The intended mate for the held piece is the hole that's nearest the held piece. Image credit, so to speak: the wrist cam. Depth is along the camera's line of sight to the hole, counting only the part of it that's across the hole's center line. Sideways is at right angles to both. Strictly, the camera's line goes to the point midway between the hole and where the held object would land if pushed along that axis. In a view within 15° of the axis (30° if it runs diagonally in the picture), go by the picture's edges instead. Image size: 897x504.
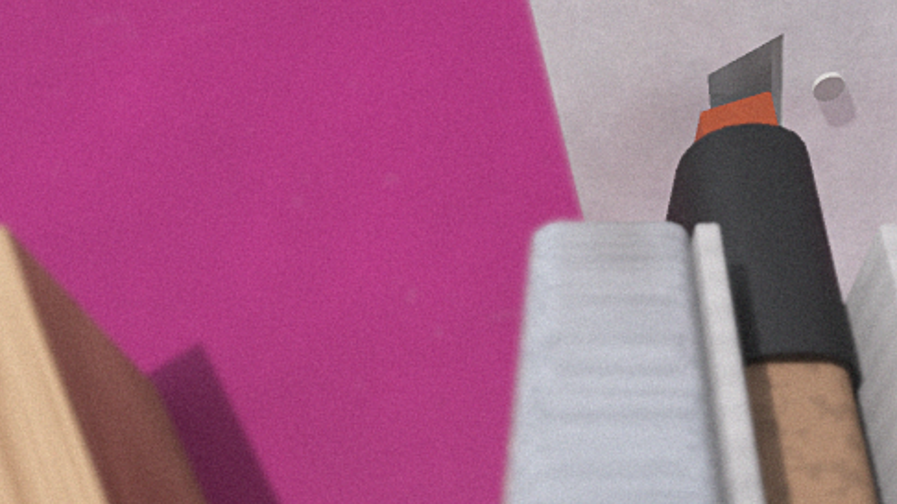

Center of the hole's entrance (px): (746, 102)
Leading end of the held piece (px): (723, 144)
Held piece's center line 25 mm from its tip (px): (780, 475)
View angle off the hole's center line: 44°
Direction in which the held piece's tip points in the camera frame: [0.00, -0.85, 0.52]
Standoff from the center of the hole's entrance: 4 mm
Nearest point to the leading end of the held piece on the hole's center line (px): (755, 141)
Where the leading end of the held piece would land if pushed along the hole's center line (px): (715, 104)
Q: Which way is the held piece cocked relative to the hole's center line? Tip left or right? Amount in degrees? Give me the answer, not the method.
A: Right, 1°
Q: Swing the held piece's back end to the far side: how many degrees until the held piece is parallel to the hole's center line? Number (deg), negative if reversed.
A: 2
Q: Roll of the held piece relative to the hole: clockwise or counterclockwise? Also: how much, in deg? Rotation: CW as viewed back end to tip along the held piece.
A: Clockwise, 15°
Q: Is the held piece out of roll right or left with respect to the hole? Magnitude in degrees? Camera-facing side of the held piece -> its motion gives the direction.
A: Right, 15°
